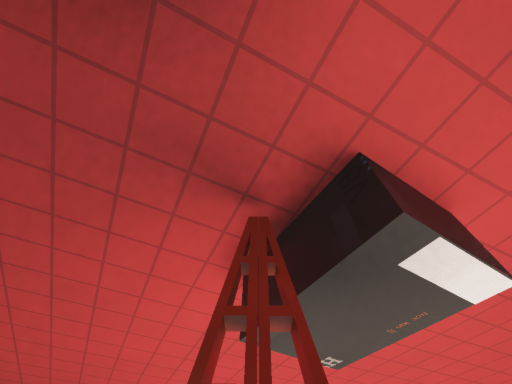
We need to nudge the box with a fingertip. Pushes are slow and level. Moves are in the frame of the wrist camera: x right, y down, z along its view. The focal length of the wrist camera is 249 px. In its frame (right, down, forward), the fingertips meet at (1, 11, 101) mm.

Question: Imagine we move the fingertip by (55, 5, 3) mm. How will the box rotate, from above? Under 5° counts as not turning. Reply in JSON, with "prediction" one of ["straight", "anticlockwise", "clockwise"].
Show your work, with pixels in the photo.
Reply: The push goes from (258, 220) to (389, 232).
In the photo, it goes mostly right.
The center of mass is at (347, 276). Projected to the push's height, it's at (341, 261).
The push's line passes above the center of mass.
Pushing right, above the center of mass, turns it clockwise.
Answer: {"prediction": "clockwise"}
